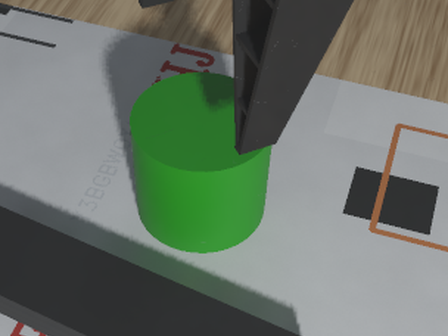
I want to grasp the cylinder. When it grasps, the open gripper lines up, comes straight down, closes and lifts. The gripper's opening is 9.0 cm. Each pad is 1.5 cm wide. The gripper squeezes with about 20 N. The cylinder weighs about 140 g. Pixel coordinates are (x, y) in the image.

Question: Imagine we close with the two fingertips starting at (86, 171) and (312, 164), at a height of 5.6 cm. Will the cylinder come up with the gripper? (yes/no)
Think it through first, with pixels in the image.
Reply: Way in: clear.
Between the pads: nothing. They close 0.3 cm short of it.
Answer: no
